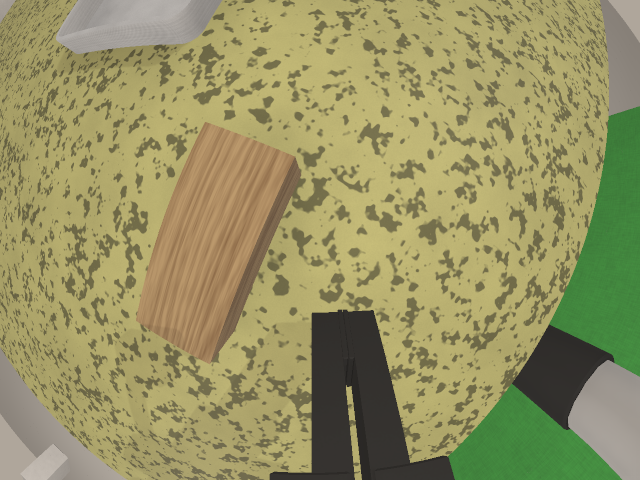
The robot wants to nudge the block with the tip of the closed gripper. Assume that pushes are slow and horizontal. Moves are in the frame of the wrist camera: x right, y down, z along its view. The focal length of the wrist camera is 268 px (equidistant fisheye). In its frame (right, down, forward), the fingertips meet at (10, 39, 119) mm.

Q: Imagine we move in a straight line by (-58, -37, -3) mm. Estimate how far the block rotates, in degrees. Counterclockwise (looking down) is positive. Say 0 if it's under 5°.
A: 0

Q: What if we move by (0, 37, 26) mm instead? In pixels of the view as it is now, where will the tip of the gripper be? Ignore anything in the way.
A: (336, 369)

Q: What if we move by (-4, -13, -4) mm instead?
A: (333, 299)

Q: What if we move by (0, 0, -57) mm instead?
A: (358, 391)

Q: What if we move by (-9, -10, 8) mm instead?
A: (322, 300)

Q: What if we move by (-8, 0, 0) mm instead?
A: (324, 325)
